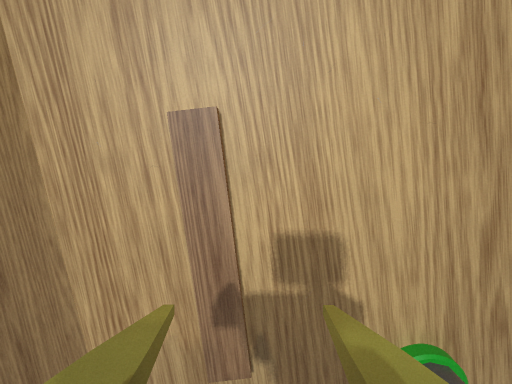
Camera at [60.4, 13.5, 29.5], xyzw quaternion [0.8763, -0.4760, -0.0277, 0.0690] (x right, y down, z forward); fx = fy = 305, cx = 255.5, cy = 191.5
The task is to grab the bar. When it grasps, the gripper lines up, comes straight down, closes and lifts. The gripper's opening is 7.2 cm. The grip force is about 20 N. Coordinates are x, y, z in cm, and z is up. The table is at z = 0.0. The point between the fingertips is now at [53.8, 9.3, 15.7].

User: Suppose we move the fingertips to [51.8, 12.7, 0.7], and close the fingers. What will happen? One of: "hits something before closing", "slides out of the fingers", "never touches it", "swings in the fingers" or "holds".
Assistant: holds

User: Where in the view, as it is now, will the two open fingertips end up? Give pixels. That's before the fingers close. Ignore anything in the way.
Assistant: [171, 225] and [246, 226]

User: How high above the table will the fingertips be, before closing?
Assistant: 0.7 cm

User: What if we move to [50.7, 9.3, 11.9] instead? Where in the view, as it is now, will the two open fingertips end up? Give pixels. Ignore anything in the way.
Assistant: [163, 315] and [280, 316]

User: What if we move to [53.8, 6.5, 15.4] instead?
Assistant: [224, 333] and [367, 334]

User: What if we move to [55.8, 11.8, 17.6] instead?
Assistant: [136, 264] and [312, 265]

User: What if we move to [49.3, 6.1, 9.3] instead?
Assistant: [203, 333] and [303, 333]
